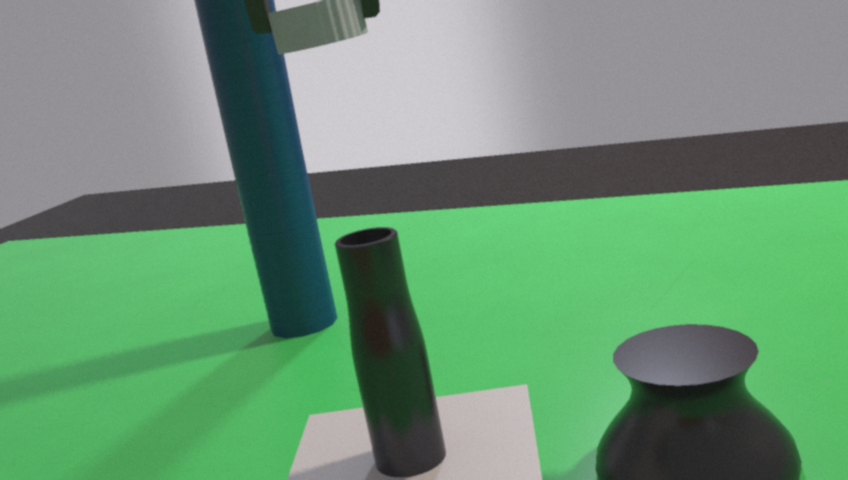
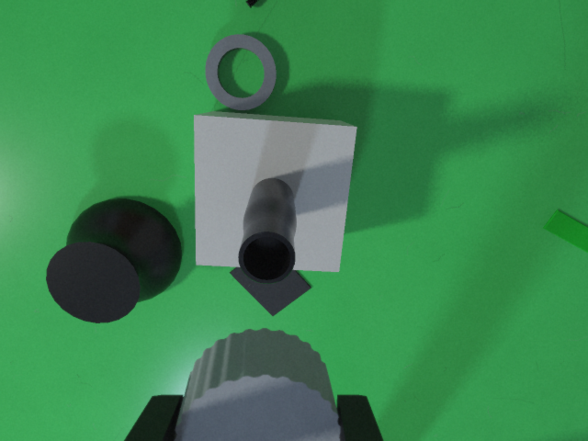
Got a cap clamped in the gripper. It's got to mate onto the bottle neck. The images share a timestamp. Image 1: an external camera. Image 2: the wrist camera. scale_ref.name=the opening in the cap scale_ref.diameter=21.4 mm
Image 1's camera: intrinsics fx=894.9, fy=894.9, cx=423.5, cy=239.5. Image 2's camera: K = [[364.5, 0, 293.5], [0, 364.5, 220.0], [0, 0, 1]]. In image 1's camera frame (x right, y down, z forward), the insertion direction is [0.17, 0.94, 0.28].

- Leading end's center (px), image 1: (323, 43)
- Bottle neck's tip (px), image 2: (266, 258)
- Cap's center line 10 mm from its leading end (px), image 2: (259, 434)
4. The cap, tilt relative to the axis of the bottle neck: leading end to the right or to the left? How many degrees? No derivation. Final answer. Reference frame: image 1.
Right, 3°
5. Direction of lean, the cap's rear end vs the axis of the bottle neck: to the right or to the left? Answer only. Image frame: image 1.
Left
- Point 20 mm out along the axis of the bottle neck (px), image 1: (352, 173)
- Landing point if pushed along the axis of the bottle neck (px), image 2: (269, 258)
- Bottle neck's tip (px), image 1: (365, 236)
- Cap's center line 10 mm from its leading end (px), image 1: (314, 8)
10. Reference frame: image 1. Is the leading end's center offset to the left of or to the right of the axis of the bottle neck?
Left
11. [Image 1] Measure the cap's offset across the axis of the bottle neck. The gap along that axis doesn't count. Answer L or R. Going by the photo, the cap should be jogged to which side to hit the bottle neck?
R
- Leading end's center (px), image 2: (259, 388)
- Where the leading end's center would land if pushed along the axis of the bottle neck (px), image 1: (363, 237)
